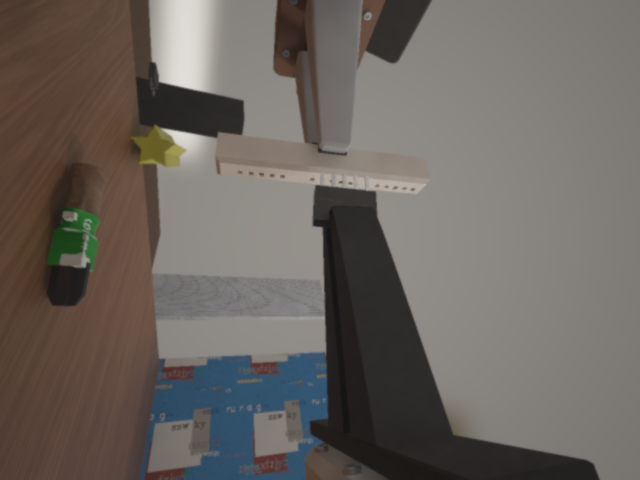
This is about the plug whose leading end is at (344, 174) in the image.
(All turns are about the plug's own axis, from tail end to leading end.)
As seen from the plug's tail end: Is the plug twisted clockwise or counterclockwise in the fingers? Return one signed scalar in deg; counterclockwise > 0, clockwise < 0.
+4.4
